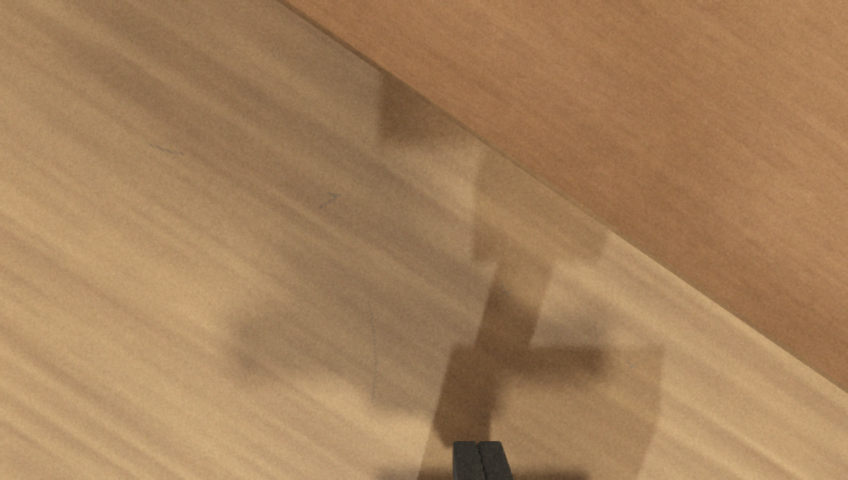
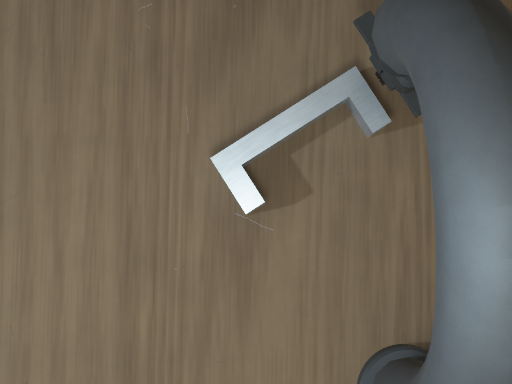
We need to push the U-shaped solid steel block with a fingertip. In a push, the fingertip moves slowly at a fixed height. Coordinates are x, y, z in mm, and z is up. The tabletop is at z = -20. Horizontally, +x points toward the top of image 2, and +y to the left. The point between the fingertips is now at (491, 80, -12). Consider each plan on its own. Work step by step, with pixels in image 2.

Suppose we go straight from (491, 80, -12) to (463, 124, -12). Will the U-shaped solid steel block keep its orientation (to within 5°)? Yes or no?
Center of mass: (294, 133)
Path: (383, 76) to (337, 105)
Looking along the push, its line passes 1 mm right of the center of mass.
That leaves almost no lever to turn it.
Answer: Yes

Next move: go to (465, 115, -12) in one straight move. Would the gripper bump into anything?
Path of the gripper's tip: (383, 76) to (346, 103)
Height above the table: 8 mm to 8 mm
After 18 mm, a finger hits the U-shaped solid steel block at (366, 84).
Answer: Yes
